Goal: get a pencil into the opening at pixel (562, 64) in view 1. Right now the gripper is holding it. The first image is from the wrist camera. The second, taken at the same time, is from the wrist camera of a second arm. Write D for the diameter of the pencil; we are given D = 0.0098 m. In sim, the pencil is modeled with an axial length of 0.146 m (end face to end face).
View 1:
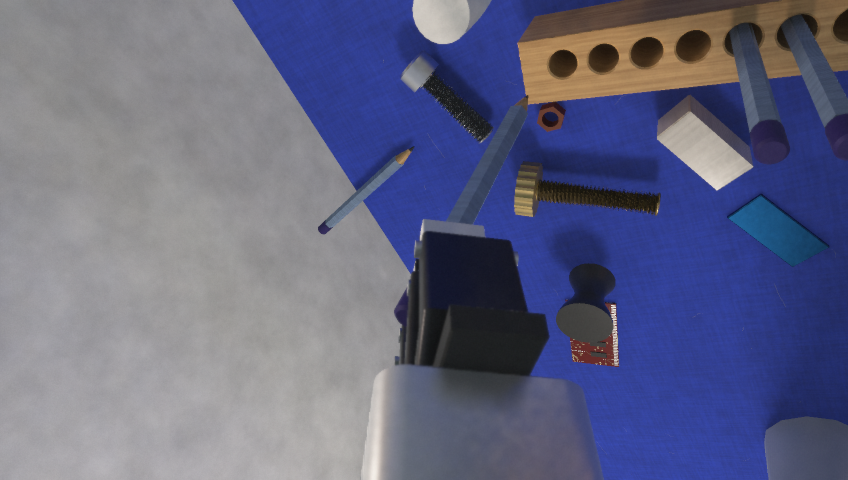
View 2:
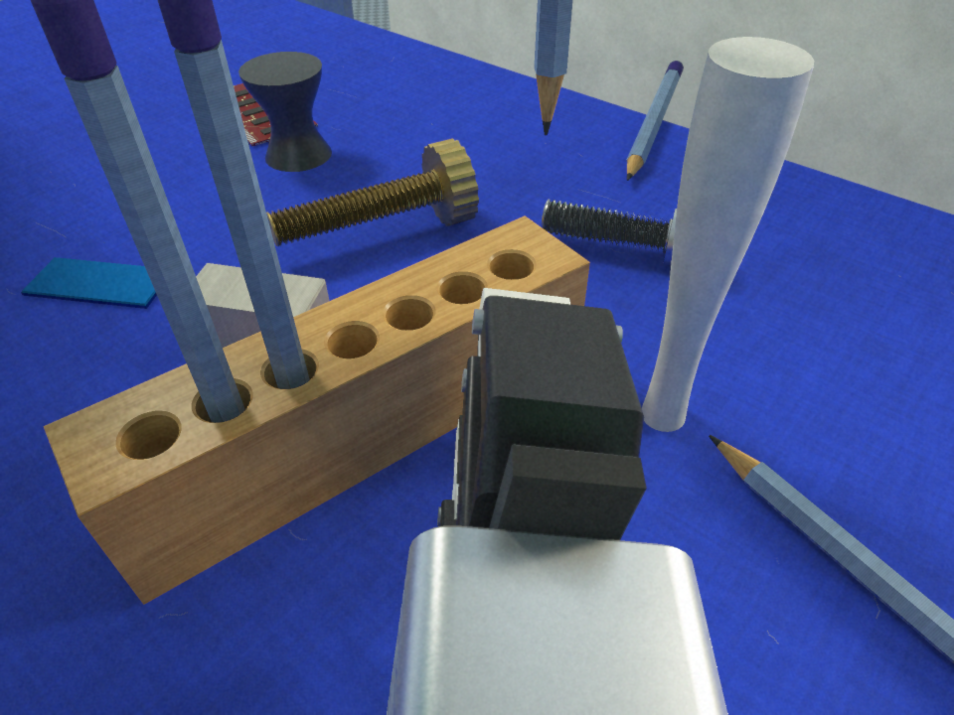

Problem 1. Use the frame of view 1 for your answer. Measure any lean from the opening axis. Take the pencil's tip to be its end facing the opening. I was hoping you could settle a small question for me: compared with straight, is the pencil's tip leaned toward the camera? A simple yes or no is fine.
Yes

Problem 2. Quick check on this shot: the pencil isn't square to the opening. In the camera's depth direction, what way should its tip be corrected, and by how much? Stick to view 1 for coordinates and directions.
Away from the camera, 2°
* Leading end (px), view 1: [527, 95]
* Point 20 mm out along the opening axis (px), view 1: [556, 78]
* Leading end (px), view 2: [545, 134]
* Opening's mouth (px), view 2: [511, 264]
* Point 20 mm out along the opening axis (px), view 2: [513, 214]
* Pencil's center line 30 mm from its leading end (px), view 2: [553, 29]
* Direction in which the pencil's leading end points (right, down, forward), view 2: [0.00, 0.73, 0.68]
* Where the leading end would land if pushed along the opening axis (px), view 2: [538, 259]
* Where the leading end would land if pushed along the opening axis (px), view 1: [545, 60]
